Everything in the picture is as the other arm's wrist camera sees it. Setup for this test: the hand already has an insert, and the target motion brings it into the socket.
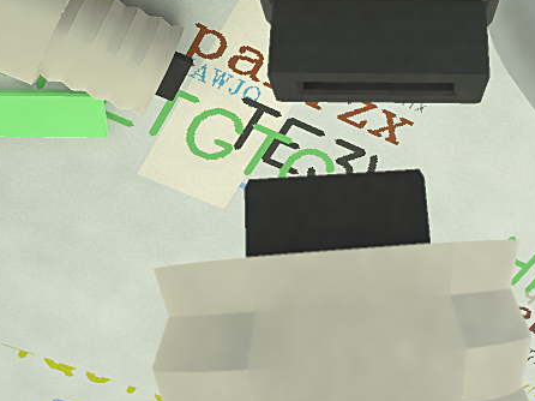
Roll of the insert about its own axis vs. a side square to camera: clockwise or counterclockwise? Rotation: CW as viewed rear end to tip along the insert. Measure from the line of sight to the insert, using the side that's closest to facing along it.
Clockwise
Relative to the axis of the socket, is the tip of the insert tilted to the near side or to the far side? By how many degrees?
5.6° to the near side
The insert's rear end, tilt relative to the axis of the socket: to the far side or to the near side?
Far side
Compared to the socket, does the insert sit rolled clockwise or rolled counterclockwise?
Clockwise
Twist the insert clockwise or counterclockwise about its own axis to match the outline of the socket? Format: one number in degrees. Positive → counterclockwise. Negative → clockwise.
7.2
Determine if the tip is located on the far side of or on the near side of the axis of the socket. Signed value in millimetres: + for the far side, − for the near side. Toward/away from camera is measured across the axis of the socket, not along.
-7
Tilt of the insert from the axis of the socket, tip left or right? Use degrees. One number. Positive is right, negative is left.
-5.0
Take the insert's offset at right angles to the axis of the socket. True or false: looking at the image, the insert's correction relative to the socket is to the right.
True
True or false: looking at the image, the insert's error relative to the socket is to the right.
False
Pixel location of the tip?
[333, 176]
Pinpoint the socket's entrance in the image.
[378, 88]
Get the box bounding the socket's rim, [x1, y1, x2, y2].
[300, 83, 456, 94]
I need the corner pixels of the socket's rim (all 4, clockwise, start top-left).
[300, 83], [456, 84], [454, 94], [302, 93]
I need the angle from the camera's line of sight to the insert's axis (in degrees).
83.0
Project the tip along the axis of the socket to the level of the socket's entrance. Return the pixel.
[337, 60]
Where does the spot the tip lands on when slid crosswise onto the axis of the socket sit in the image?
[377, 195]
